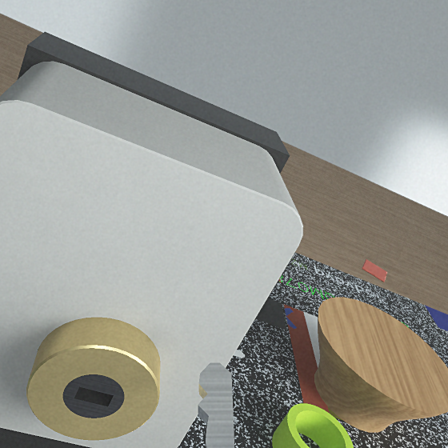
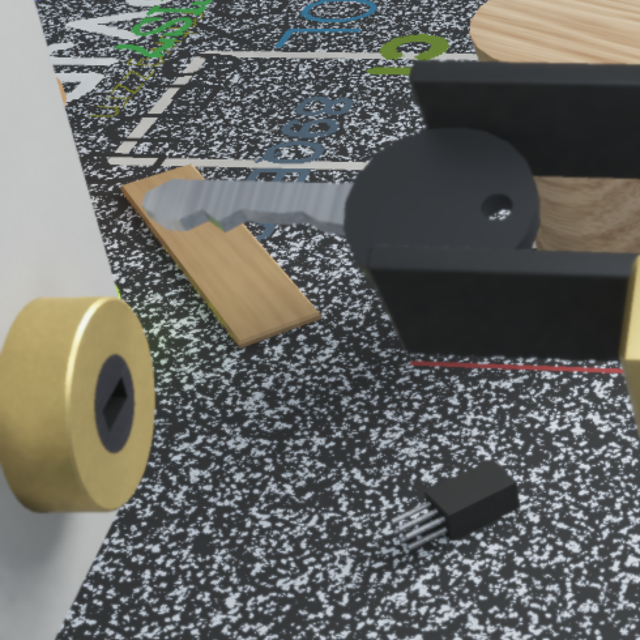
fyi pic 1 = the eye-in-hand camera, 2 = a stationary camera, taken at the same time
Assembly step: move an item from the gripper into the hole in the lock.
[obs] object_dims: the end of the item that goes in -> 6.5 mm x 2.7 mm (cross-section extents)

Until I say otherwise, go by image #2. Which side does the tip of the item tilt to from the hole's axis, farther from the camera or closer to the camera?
farther
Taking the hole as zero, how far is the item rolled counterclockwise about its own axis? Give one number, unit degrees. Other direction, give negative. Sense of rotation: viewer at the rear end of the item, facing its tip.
25
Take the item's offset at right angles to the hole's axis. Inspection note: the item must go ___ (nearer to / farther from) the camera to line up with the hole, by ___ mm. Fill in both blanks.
Nearer to, 7 mm
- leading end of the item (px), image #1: (214, 368)
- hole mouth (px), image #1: (93, 396)
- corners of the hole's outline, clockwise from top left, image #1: (79, 386), (113, 395), (107, 406), (74, 398)
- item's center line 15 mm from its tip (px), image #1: (214, 427)
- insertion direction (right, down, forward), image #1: [-0.09, -0.47, 0.88]
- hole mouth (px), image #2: (114, 403)
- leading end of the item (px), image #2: (147, 204)
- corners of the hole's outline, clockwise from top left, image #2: (121, 375), (127, 397), (108, 432), (101, 410)
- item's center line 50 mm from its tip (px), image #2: (523, 215)
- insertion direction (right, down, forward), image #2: [-1.00, 0.02, 0.07]
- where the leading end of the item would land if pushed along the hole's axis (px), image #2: (132, 205)
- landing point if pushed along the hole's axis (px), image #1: (214, 361)
